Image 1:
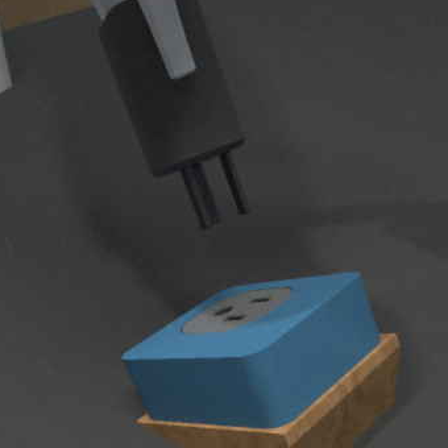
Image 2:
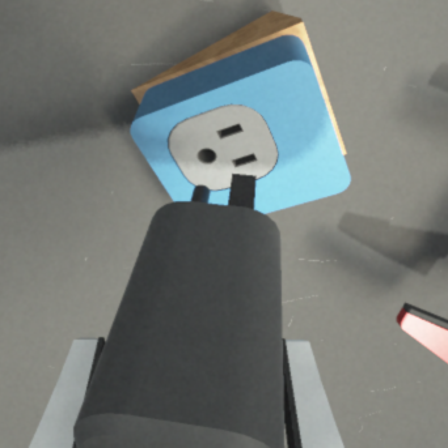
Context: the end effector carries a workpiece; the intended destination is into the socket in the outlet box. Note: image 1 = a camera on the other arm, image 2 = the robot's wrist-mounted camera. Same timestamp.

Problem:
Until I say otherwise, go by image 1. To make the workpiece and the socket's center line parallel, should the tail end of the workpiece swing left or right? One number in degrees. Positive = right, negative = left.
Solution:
-1.0
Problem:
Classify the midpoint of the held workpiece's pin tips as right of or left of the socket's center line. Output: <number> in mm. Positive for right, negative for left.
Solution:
5.4
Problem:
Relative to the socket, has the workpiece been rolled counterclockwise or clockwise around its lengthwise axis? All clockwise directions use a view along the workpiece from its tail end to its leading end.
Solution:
Clockwise
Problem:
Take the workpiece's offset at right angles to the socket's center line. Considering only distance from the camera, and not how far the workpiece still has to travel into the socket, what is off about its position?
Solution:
It is too far from the camera
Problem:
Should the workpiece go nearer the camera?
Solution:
Yes
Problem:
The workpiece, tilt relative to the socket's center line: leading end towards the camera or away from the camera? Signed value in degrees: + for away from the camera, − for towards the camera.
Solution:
-5.0
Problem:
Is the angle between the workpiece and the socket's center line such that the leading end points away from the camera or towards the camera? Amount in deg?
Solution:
5.0° towards
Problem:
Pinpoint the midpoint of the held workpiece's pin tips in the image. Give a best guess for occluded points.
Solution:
(221, 222)
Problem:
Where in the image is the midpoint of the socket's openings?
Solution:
(236, 310)
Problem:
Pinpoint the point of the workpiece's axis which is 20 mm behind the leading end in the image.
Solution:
(197, 157)
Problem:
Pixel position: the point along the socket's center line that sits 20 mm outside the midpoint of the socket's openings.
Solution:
(212, 250)
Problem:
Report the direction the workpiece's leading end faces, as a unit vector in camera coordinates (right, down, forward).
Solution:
[0.34, 0.90, 0.25]
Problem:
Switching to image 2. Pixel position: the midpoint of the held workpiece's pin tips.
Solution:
(223, 192)
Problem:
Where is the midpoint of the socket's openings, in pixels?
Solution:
(222, 150)
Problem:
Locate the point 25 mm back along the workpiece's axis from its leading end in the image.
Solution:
(211, 265)
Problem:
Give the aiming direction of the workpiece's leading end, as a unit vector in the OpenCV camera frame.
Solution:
[0.12, -0.51, 0.85]
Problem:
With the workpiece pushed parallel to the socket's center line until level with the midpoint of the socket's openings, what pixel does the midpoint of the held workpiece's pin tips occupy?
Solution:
(226, 137)
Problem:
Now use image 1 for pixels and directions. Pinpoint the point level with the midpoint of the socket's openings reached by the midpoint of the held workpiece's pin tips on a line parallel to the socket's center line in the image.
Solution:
(251, 303)
